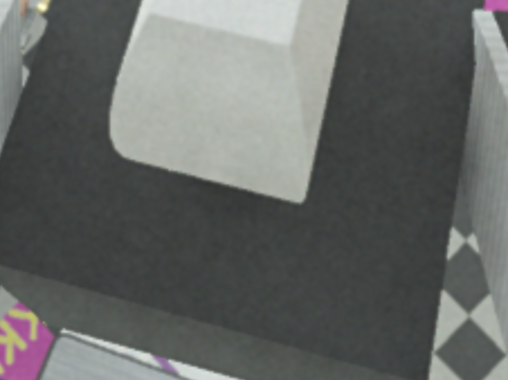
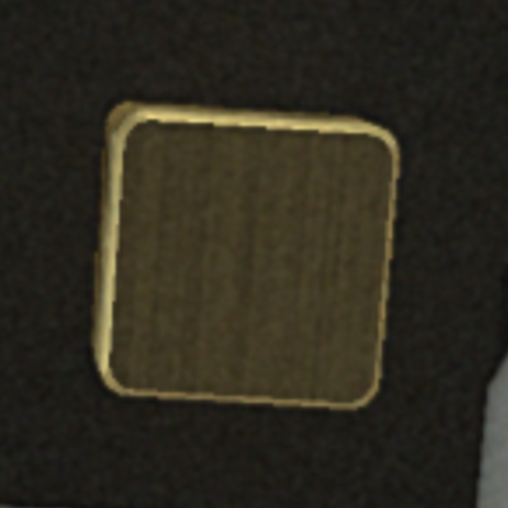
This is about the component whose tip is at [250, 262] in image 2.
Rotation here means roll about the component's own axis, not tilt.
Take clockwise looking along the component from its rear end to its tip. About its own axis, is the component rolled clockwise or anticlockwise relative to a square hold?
clockwise

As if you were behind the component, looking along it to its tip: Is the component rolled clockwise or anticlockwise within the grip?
clockwise

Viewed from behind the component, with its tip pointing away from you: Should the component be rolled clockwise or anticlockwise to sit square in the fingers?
anticlockwise

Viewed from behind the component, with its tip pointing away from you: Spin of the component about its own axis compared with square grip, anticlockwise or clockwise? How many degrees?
clockwise, 11.5°
